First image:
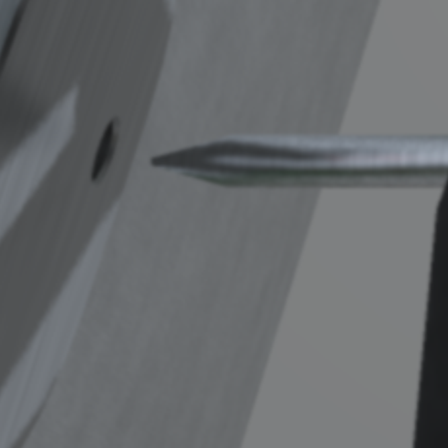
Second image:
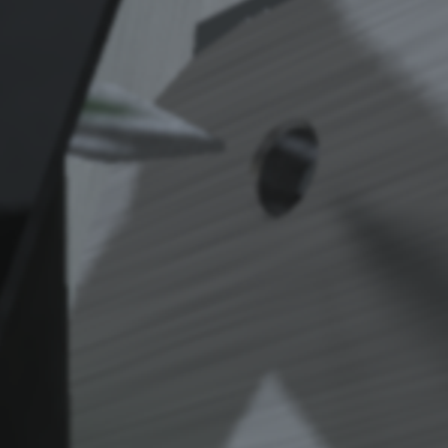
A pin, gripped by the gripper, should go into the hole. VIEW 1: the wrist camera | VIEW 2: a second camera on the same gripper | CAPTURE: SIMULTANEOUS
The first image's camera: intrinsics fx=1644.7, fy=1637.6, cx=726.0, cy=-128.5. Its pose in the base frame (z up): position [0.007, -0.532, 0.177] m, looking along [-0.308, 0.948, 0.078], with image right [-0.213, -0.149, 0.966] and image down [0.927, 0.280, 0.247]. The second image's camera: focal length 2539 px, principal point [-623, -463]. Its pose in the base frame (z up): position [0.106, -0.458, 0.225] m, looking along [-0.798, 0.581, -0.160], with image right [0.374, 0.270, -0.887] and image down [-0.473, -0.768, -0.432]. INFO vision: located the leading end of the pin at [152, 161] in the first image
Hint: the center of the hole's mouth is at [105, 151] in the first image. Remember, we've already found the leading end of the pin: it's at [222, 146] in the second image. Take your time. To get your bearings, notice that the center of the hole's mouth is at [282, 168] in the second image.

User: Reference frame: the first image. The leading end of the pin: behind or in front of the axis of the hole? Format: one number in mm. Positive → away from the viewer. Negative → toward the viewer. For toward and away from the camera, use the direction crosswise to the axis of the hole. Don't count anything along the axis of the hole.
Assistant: -0.3
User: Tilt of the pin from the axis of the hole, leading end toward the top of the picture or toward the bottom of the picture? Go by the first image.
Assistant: down
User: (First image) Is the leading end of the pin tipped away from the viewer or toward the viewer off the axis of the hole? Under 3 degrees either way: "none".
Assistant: away
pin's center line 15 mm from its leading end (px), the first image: [335, 161]
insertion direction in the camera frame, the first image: [-0.97, -0.25, -0.08]
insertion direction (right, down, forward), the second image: [0.89, 0.43, 0.16]
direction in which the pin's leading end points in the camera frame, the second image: [0.98, 0.20, 0.07]
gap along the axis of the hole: 3.8 mm
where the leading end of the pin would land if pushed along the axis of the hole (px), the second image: [281, 174]
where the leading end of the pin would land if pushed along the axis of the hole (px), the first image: [105, 150]
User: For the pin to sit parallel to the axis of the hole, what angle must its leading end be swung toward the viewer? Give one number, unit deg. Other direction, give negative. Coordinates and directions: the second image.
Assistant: -6.1
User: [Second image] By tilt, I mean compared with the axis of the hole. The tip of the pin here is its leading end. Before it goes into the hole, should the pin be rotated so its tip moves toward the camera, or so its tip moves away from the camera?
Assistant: It should be rotated so its tip moves away from the camera.
